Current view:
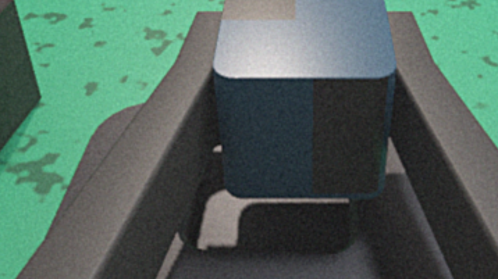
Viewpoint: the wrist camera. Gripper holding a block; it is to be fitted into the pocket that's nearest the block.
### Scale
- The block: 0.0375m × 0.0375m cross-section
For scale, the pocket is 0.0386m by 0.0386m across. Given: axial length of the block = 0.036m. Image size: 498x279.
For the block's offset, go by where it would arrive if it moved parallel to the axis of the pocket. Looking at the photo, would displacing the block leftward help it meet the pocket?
Yes

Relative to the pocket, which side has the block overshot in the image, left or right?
Right

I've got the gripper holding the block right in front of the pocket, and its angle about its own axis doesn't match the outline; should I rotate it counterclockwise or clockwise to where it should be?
Rotate it 2.3° clockwise.

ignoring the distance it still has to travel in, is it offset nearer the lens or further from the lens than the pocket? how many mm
further from the lens, 6 mm

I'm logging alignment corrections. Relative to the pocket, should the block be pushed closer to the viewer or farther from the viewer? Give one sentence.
It should be pushed closer to the viewer.

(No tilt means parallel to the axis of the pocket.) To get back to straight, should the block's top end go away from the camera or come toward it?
Away

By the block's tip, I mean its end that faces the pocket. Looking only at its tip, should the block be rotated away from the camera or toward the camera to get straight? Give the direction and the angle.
Toward the camera, 1.9°

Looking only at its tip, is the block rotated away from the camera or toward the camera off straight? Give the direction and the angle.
Away from the camera, 1.9°
